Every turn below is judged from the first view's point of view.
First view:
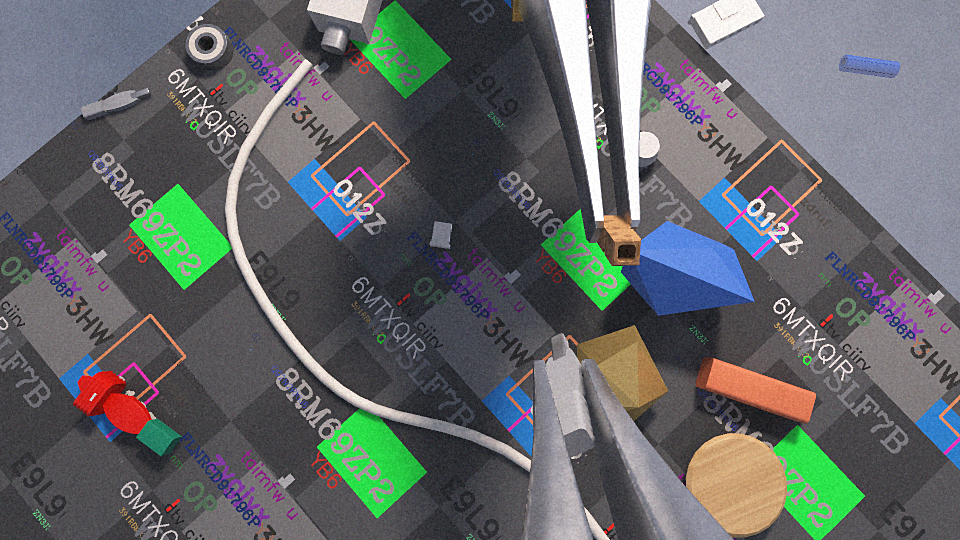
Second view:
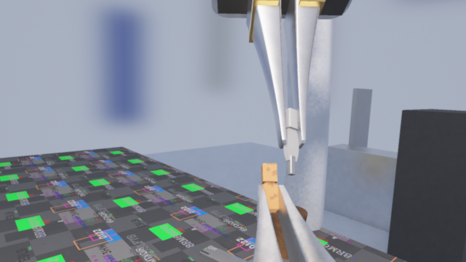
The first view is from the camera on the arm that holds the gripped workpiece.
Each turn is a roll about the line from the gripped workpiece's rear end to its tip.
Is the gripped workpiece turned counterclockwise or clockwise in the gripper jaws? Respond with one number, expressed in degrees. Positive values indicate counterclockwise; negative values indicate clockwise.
30.2
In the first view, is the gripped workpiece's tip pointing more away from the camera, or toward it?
Away
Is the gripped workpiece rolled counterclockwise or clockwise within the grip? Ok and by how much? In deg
Counterclockwise, 30.2°
